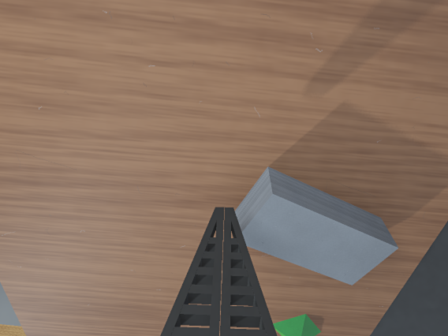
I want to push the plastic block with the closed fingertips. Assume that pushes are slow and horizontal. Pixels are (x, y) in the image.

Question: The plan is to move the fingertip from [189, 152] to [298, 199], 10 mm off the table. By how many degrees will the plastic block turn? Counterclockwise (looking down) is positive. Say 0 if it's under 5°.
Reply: -13
